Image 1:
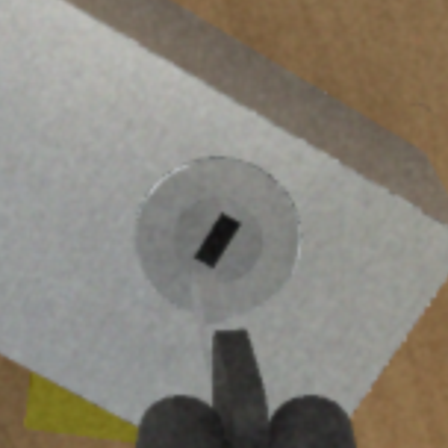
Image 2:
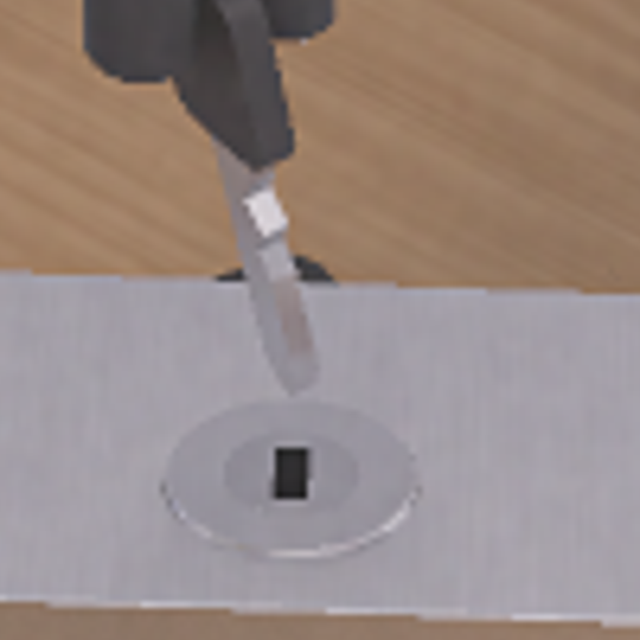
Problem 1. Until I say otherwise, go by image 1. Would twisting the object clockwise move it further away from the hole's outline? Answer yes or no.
No
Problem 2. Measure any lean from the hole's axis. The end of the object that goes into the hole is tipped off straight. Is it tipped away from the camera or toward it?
toward
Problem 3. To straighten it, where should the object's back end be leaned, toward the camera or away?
It should be leaned toward the camera.
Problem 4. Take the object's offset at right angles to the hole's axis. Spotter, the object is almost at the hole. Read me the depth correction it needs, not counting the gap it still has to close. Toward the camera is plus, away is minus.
+3.0 mm
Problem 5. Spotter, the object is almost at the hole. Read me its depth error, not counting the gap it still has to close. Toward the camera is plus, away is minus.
-3.0 mm
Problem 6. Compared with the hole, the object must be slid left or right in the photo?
Right
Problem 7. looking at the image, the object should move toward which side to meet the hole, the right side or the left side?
the right side
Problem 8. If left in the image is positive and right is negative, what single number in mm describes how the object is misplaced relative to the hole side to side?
+2.1 mm
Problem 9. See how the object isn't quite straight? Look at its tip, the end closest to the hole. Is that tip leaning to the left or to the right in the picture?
Left
